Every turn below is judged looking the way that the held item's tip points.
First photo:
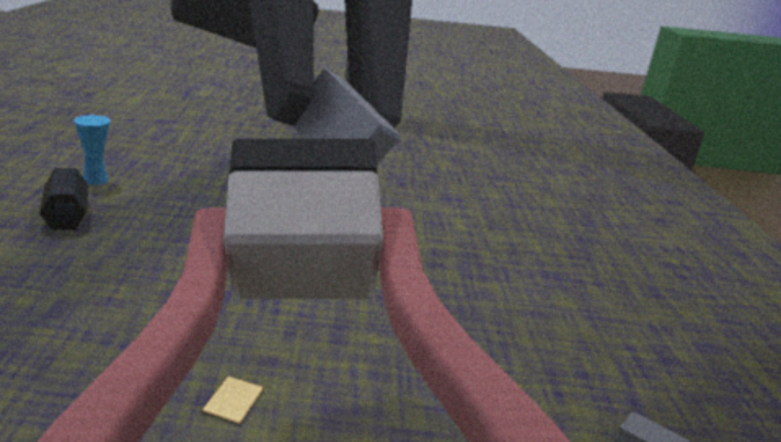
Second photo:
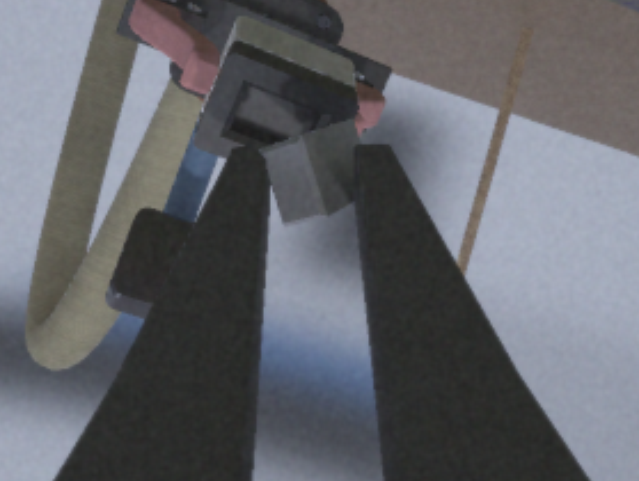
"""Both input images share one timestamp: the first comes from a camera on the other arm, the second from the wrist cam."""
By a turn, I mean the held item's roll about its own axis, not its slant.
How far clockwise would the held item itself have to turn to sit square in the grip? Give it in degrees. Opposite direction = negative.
+18
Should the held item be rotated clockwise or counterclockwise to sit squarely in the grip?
Clockwise
